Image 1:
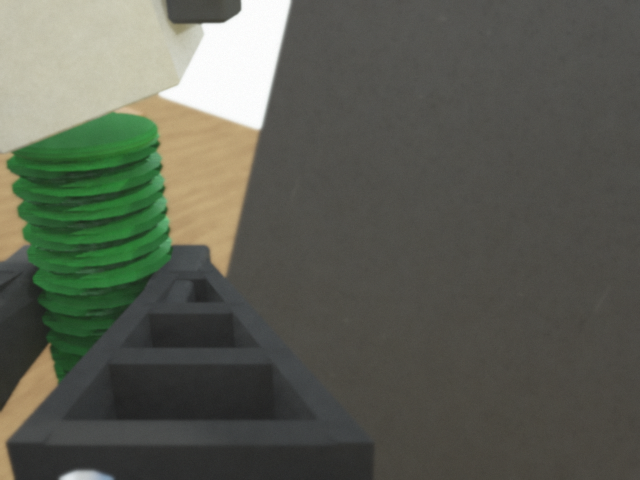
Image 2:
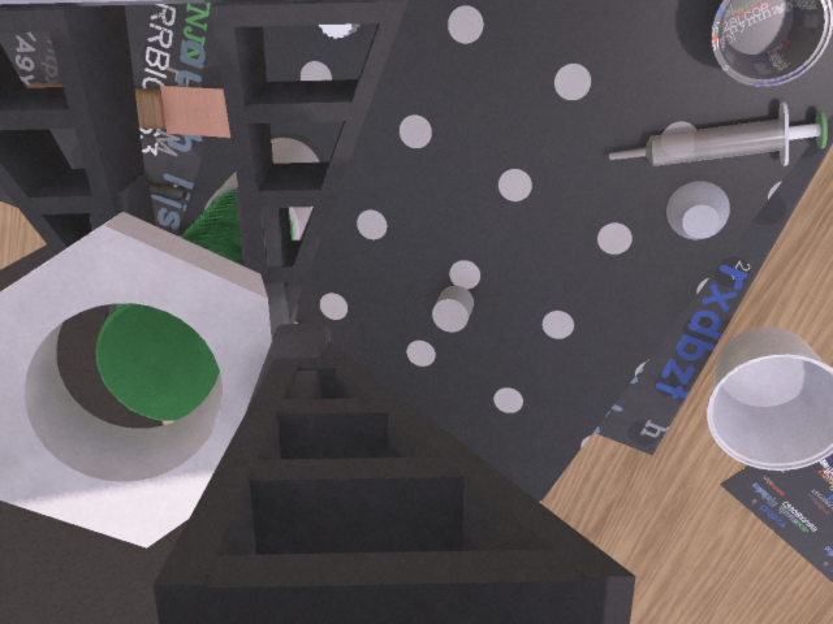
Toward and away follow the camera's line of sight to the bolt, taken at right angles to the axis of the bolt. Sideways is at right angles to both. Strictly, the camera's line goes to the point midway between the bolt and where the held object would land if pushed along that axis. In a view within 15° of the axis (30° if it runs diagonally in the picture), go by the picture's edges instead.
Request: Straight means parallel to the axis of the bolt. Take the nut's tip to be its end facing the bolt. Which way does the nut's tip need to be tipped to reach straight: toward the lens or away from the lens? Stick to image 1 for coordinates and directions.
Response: Toward the lens, by 3°.

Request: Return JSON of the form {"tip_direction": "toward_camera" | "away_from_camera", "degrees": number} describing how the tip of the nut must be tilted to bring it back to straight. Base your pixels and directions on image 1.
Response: {"tip_direction": "toward_camera", "degrees": 3}

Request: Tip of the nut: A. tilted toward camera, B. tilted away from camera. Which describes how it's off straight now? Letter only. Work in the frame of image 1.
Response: B

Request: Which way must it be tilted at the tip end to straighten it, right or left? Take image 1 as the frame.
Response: left

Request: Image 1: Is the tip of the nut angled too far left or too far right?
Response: Too far right

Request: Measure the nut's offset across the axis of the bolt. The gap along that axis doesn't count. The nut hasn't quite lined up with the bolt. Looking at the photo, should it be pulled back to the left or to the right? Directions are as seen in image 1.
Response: It should be pulled back to the right.

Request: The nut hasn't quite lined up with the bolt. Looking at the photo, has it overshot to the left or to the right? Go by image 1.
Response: It has overshot to the left.

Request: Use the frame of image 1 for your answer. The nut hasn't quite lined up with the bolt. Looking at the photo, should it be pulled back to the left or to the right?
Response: It should be pulled back to the right.

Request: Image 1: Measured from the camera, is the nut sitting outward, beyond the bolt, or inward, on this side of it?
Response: Inward

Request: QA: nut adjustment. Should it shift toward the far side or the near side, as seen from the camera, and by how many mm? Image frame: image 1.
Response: Far side, 4.1 mm
